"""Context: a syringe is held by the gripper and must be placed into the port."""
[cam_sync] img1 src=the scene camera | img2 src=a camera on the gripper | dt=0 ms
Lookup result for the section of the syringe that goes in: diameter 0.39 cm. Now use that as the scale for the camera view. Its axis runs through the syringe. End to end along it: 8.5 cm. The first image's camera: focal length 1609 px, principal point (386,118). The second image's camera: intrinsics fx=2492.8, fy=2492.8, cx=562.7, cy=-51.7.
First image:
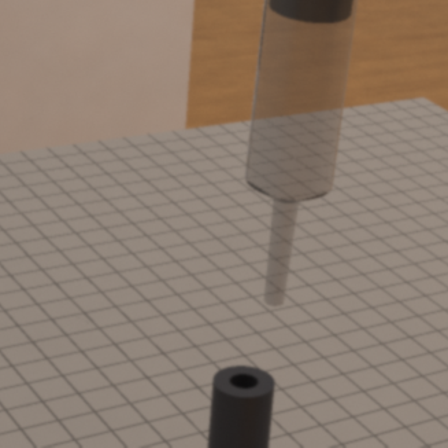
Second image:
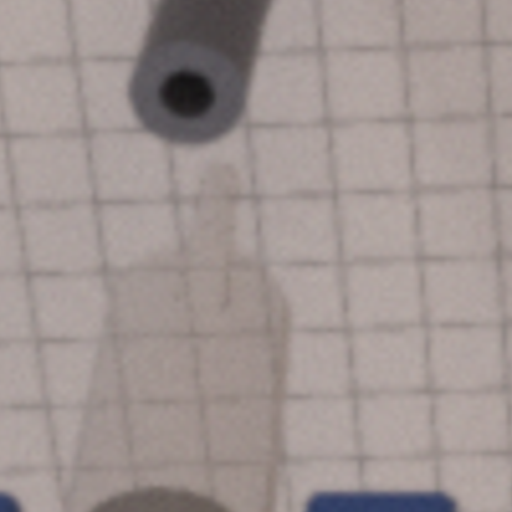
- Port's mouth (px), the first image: (243,381)
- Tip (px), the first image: (273,301)
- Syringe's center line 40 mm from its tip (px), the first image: (302,68)
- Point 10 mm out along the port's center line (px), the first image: (248,327)
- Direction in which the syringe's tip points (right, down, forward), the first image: [-0.14, 0.91, 0.38]
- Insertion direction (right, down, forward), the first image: [-0.11, 0.93, 0.34]
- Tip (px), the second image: (219,177)
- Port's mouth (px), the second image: (187,94)
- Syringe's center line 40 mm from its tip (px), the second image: (175,476)
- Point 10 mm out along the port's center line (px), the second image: (170,150)
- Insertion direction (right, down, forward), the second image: [0.00, -0.41, 0.91]
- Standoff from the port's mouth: 16.9 mm
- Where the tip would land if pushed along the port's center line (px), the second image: (243,81)
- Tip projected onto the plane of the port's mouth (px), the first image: (265,394)

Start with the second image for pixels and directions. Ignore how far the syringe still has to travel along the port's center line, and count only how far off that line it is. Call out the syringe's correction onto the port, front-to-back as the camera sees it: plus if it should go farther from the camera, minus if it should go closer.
+2.7 mm

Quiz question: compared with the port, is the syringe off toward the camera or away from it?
Toward it

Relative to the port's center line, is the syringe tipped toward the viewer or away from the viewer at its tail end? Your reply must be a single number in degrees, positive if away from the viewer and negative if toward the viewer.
-0.9

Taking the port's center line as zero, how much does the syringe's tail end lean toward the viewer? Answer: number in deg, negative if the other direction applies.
0.9

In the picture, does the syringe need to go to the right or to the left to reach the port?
It needs to go to the left.

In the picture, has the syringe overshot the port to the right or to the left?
It has overshot to the right.
